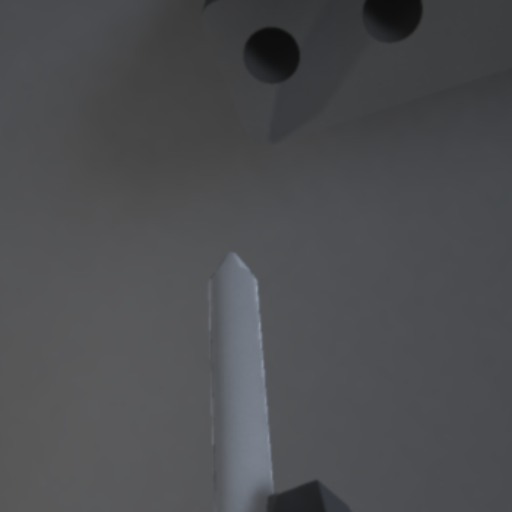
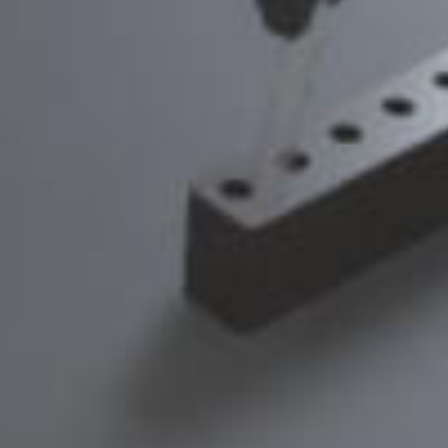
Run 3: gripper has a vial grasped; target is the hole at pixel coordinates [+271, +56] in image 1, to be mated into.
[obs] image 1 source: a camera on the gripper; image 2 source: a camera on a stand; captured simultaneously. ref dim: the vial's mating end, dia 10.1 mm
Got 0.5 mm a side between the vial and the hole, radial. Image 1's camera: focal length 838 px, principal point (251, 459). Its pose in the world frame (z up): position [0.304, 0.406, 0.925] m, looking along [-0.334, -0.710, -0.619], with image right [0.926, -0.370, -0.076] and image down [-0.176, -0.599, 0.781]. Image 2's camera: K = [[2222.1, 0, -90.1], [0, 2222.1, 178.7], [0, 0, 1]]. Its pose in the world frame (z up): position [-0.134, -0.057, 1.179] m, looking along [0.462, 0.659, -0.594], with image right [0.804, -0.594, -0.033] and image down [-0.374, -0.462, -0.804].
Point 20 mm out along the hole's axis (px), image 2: (240, 137)
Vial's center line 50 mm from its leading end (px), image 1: (240, 437)
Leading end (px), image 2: (261, 214)
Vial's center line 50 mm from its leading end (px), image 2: (293, 71)
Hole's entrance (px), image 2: (236, 189)
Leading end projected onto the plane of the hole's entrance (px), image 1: (238, 208)
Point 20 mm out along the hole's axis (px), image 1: (264, 109)
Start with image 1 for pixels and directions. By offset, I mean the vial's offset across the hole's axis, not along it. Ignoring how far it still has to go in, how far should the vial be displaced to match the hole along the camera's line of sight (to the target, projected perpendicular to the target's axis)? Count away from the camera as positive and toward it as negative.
-36 mm
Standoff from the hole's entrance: 17 mm
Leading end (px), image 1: (231, 257)
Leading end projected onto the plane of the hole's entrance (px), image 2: (257, 260)
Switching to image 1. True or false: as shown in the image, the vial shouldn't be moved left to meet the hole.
True
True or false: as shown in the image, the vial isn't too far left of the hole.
False
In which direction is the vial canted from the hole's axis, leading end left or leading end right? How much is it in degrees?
Left, 7°
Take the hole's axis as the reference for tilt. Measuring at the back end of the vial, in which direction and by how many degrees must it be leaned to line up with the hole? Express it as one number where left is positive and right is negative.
+7°
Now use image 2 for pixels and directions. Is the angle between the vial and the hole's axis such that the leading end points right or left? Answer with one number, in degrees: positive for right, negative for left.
-7
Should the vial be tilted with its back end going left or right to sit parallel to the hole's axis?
Left
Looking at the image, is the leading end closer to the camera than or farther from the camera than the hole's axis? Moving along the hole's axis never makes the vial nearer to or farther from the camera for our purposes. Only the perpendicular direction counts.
Closer
